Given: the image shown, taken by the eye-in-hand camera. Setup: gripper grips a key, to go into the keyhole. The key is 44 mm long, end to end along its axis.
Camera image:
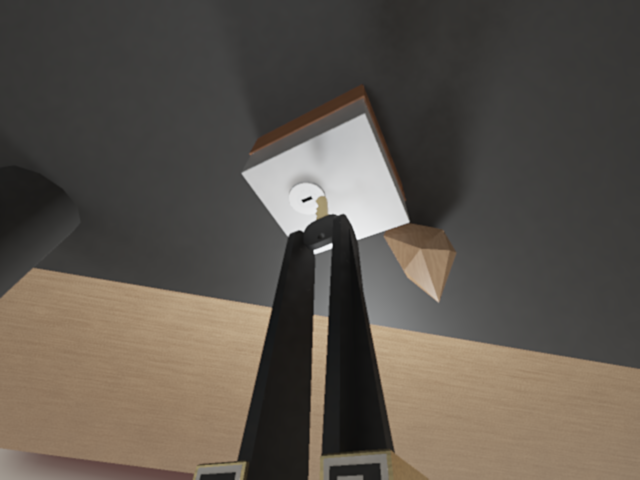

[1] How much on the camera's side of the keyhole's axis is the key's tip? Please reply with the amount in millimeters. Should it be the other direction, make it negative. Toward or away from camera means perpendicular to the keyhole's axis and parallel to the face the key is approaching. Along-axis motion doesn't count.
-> 7

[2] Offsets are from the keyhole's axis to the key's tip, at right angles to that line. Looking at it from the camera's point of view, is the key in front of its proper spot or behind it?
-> front

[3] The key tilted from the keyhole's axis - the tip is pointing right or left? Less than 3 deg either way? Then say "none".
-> Left

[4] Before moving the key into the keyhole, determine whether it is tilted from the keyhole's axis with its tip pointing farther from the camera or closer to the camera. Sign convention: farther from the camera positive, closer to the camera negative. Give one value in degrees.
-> 3

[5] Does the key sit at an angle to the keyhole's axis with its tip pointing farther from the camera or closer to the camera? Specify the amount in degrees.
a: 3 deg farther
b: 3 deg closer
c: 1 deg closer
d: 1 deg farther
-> a

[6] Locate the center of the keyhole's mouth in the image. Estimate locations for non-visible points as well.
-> (307, 199)

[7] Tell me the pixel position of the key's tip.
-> (321, 197)

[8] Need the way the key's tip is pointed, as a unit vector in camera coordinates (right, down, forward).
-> [-0.02, -0.62, 0.79]

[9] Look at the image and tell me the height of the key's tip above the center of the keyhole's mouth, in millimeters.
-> 6 mm

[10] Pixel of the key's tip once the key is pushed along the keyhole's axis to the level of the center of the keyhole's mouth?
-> (321, 192)
